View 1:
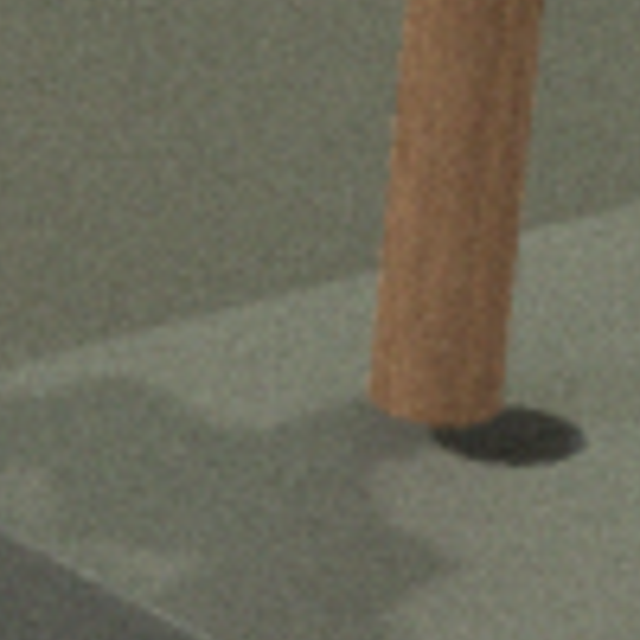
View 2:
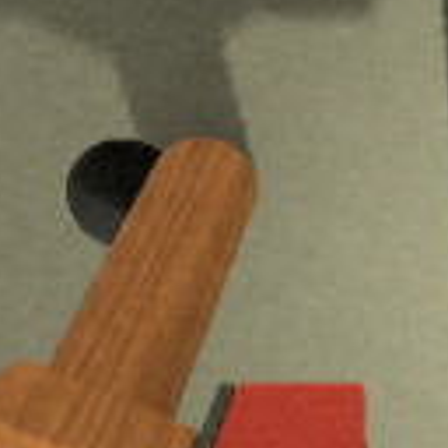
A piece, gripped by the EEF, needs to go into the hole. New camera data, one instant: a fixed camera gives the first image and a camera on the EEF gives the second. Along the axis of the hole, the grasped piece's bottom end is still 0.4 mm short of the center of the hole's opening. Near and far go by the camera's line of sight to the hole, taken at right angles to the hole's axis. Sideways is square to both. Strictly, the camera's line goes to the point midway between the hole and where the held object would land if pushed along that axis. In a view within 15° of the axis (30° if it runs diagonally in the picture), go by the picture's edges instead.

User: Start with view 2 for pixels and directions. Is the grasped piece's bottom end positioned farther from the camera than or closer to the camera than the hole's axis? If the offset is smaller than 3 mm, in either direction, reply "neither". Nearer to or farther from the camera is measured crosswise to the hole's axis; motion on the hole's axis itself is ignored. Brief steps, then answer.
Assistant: View 2: leading end at [204, 186], hole at [127, 195]
View 1: leading end at [434, 400], hole at [508, 435]
Let g be the gap along the axis, d the offset away from view 2's camera, and s the offset to the right in view 2
s ≈ 6.3 mm
In view 2 it looks -4.6 mm out along the axis: 0.46 g + 0.89 d - 0.04 s = -4.6
In view 1 it looks 2.4 mm out along the axis: 0.92 g + 0.06 d + 0.38 s = 2.4
Solving: g = 0.3 mm, d = -5.1 mm
Answer: Closer
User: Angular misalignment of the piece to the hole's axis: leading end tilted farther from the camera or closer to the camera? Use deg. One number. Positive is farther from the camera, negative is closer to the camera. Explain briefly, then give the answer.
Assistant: Leading end at [204, 186]
30 mm back along its center line: [132, 345]
If it were straight, that would be at [132, 330]
The difference has a component of 13.7 px farther from the camera
At about 10.82 px/mm, that's 13.7 / 10.82 = 1.3 mm
Its back end leans asin(1.3 / 30) = 2° that way, so its leading end points closer to the camera
Answer: -2
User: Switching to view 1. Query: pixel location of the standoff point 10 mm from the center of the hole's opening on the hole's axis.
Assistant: [515, 317]
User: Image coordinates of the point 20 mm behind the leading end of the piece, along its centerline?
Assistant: [458, 162]
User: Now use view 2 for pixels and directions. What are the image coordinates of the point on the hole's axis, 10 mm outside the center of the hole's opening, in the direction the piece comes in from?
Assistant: [101, 238]
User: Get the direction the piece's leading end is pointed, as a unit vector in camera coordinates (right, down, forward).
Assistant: [0.01, -0.37, 0.93]
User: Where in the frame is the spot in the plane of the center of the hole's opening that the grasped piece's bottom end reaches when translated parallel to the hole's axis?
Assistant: [205, 184]
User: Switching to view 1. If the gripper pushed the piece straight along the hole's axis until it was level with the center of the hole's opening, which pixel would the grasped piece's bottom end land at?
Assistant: [434, 405]
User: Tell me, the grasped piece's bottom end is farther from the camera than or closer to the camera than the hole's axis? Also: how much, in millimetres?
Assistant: 5.4 mm farther
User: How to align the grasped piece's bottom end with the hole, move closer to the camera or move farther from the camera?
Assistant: Closer
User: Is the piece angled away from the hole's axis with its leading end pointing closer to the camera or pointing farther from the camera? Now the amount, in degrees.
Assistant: 1° closer
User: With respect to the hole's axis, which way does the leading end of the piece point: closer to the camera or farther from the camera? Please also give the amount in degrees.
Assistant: 1° closer
